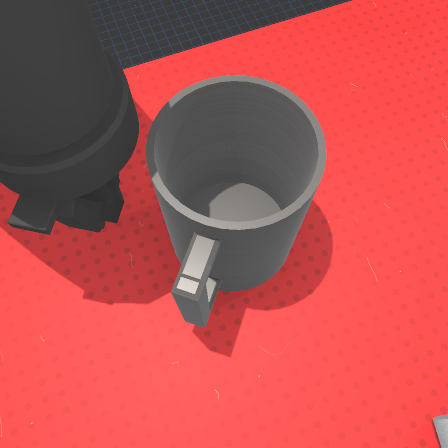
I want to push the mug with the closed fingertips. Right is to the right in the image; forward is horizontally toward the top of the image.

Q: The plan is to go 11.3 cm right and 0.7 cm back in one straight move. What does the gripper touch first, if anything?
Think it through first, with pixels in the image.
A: Path of the gripper's tip: [109, 209] to [287, 219]
Height above the table: 1.5 cm to 1.5 cm
After 0.6 cm, the body of the gripper hits the mug at [150, 139].
Answer: The mug
